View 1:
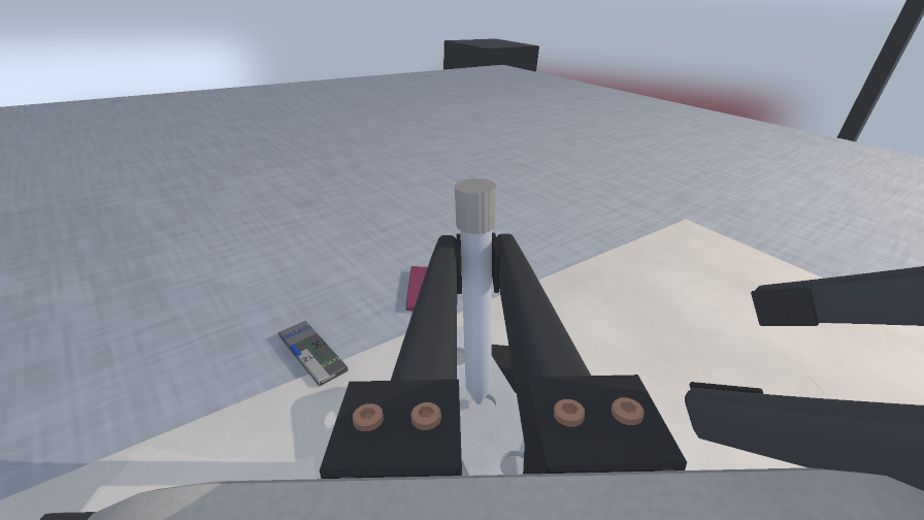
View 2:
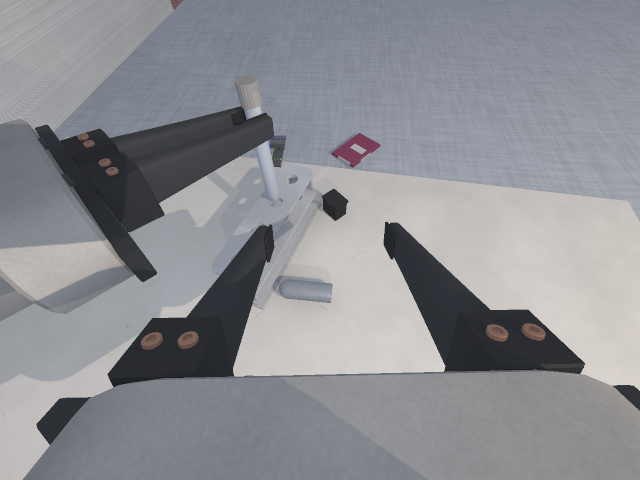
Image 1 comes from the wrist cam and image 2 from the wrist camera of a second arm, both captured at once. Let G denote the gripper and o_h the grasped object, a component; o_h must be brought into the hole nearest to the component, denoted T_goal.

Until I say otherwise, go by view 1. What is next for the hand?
Swing the component's rear end 4° toward the viewer, pivoting on its leading end. Shift the component 1.5 mm to the right. Then slide it straight in.

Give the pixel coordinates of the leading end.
[478, 401]

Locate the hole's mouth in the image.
[482, 403]

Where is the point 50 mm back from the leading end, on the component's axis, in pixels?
[477, 297]

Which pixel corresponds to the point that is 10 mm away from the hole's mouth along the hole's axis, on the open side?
[482, 386]

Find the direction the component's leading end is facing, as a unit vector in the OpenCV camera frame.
[0.03, 0.86, 0.51]

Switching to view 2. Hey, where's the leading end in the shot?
[274, 200]

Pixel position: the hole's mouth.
[276, 202]

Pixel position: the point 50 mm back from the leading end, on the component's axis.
[261, 145]

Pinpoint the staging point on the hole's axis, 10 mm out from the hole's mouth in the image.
[273, 193]

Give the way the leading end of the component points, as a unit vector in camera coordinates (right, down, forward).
[0.04, 0.60, 0.80]

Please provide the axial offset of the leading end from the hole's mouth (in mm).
1.1 mm

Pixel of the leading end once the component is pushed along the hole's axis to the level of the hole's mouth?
[275, 201]

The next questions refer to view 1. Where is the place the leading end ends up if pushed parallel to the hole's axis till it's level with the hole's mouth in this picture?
[478, 403]

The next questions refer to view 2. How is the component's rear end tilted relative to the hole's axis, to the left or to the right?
right
